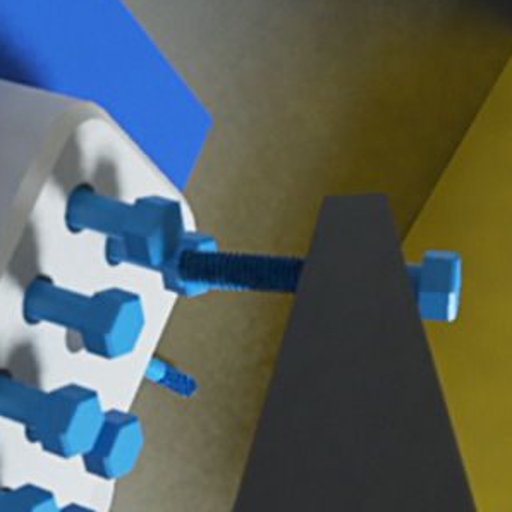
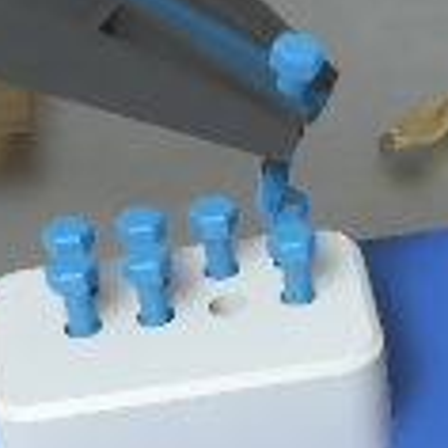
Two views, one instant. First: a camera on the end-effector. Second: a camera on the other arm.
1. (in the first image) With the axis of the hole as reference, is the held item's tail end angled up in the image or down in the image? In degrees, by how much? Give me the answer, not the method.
12.2° up

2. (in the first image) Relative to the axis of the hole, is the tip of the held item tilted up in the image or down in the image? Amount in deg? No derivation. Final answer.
12.2° down

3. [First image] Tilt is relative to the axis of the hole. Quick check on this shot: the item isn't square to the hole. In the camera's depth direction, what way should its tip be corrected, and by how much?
Away from the camera, 11.3°

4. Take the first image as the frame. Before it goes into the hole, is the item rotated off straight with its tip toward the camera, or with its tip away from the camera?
It's rotated with its tip toward the camera.

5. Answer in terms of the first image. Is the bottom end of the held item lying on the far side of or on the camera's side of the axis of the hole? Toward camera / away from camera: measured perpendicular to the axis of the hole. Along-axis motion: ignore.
Camera's side
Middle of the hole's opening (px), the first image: [80, 329]
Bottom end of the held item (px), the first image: [180, 267]
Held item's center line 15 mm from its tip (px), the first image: [325, 277]
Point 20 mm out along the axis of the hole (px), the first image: [241, 381]
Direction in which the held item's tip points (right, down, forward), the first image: [-0.99, -0.07, 0.15]
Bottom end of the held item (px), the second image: [268, 206]
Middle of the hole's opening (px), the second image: [227, 305]
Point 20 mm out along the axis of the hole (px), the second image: [207, 187]
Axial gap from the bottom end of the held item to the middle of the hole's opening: 11.7 mm
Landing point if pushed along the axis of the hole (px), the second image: [278, 273]
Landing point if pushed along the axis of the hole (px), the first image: [85, 239]

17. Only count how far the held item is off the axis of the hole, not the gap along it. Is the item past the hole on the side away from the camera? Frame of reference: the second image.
Yes

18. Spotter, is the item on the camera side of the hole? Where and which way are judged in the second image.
No
